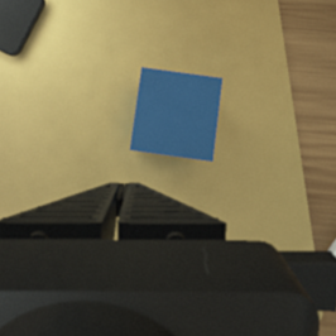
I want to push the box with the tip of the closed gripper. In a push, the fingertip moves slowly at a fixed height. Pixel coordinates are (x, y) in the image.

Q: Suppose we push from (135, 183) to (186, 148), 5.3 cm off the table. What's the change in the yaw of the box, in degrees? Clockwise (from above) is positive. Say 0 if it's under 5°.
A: -16
